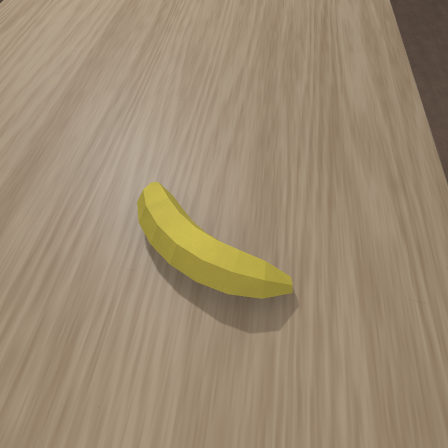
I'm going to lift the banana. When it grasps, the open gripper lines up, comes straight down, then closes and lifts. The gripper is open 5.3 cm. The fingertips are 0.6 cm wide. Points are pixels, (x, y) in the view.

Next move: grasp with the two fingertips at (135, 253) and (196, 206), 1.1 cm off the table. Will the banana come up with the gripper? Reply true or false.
true

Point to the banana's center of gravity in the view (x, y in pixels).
(194, 242)
